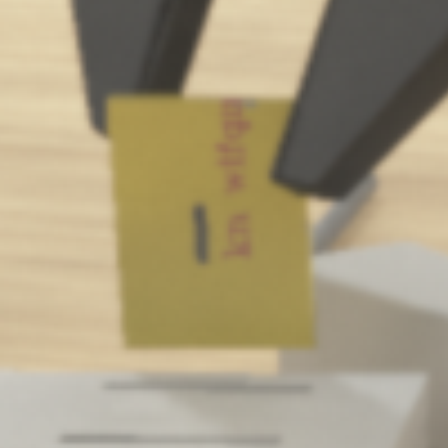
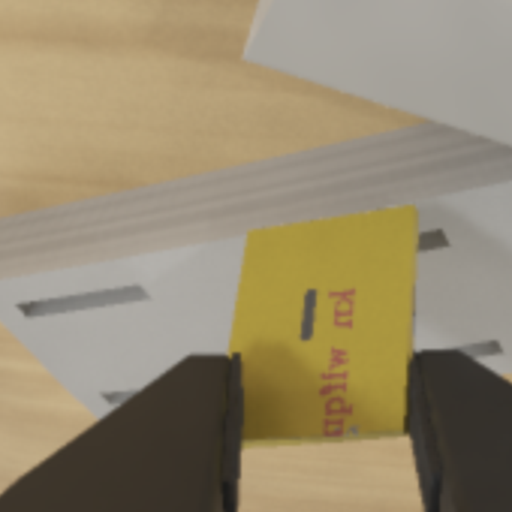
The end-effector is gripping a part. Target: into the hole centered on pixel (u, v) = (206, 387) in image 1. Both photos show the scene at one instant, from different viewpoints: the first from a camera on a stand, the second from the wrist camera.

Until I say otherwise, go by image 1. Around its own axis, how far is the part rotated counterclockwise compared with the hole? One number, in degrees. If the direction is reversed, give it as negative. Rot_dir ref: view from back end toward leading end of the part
-2
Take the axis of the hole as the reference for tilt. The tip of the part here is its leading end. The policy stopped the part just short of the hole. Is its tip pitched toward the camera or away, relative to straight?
Its tip is pitched away from the camera.
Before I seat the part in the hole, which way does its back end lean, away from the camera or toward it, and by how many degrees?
Toward the camera, by 6 degrees.
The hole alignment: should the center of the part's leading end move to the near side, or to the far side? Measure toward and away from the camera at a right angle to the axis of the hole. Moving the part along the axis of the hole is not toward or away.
near side
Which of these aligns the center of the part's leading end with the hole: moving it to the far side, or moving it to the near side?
near side
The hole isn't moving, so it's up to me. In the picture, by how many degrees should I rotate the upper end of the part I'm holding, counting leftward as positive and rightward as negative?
-2°
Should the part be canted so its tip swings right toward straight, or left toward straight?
Left
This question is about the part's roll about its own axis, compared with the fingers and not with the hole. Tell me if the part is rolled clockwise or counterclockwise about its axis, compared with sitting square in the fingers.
counterclockwise
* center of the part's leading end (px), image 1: [220, 347]
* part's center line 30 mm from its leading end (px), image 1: [205, 113]
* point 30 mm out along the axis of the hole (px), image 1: [200, 143]
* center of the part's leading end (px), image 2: [331, 221]
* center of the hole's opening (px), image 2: [360, 253]
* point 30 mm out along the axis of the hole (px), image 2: [338, 436]
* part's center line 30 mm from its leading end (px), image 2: [309, 426]
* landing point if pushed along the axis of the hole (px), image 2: [333, 206]
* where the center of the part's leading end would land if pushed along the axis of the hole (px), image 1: [220, 369]
